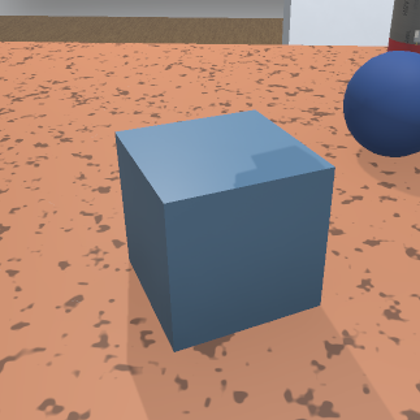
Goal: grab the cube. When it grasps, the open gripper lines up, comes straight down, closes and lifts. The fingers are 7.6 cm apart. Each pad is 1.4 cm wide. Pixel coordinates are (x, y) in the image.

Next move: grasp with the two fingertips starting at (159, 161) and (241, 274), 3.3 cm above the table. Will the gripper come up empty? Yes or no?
No
